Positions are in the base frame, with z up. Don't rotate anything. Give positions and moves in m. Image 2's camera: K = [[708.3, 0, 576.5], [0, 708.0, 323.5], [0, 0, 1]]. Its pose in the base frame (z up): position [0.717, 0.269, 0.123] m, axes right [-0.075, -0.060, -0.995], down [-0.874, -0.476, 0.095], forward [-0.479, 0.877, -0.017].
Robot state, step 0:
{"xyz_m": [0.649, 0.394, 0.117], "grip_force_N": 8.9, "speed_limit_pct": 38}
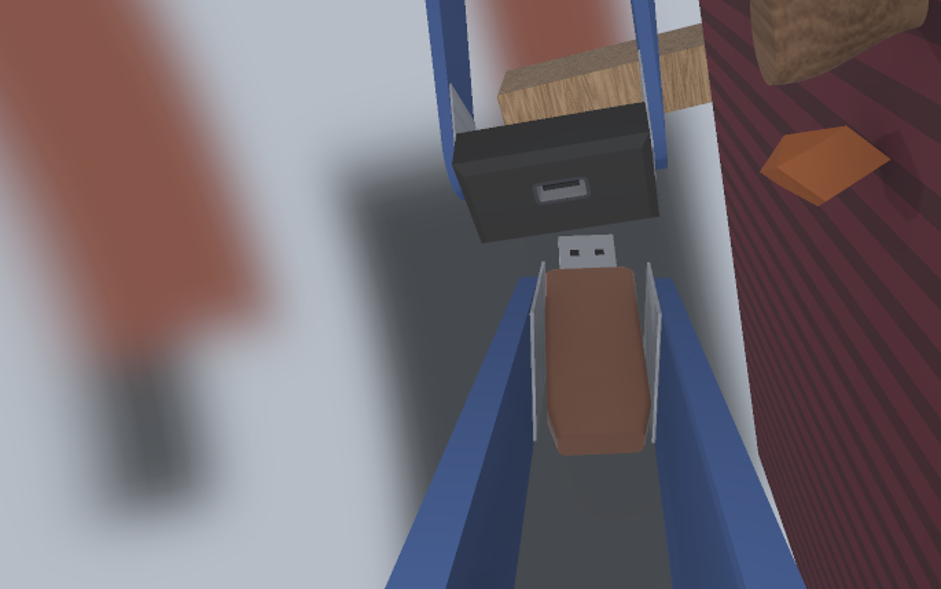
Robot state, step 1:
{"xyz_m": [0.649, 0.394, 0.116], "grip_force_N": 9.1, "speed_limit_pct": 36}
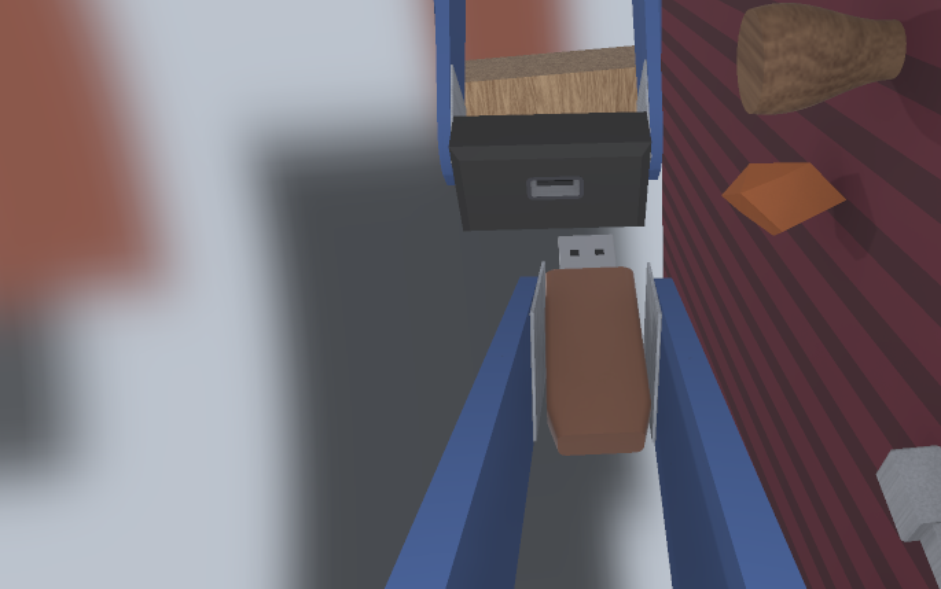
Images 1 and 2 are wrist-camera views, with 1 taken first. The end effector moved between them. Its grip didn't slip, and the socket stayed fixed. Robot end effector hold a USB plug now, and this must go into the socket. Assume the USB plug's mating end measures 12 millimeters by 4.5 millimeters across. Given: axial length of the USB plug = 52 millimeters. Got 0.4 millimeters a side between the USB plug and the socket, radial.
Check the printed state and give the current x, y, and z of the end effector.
[0.649, 0.394, 0.116]
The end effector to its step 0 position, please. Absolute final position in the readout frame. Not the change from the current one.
[0.649, 0.394, 0.117]
